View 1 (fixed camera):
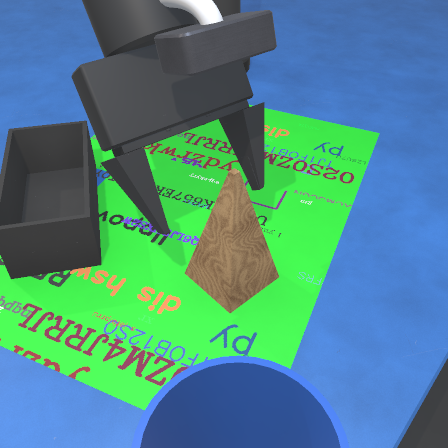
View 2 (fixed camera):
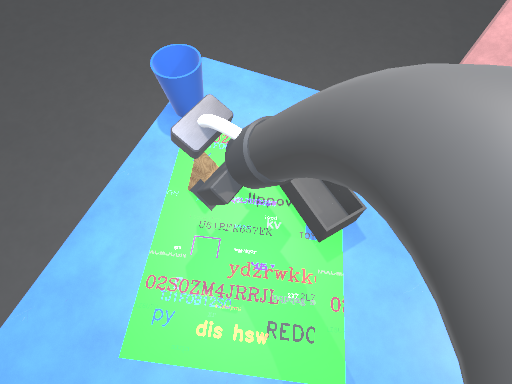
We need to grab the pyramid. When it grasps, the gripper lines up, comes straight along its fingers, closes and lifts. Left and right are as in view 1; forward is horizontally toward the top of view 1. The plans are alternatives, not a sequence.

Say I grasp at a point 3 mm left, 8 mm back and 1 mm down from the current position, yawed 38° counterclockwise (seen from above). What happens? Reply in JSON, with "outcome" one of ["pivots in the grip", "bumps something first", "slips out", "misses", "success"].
{"outcome": "slips out"}

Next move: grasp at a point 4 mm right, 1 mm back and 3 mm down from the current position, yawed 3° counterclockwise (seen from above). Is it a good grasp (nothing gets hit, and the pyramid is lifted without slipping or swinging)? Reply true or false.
false

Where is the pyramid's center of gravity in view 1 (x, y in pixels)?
(232, 250)

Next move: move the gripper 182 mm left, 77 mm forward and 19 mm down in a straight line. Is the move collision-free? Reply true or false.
false

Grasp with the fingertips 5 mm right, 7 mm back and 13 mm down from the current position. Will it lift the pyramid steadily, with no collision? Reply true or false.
true

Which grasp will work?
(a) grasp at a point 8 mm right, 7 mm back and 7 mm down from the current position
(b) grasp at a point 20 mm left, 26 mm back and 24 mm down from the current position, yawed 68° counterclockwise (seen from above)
(a)

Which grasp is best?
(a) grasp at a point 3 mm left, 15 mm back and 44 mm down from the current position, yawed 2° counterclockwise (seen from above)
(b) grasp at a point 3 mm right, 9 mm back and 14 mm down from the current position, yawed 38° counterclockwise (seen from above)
(a)

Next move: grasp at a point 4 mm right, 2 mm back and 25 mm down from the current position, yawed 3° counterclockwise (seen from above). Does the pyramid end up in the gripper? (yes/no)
yes

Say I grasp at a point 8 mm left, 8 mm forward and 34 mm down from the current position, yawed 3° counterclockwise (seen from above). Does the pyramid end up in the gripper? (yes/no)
no

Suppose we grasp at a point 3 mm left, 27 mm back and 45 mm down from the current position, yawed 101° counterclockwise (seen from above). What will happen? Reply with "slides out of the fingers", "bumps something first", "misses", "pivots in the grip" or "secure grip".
secure grip

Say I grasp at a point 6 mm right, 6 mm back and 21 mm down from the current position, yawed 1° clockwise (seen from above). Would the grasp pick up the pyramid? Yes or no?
Yes
